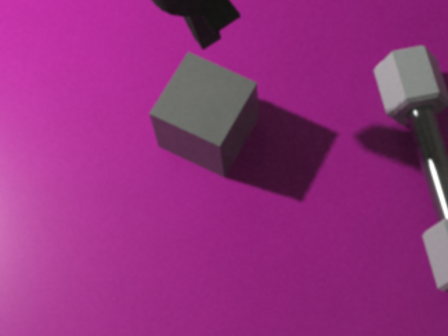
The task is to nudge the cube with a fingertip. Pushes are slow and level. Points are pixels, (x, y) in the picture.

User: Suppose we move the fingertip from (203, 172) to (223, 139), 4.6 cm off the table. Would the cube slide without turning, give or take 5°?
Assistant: No.
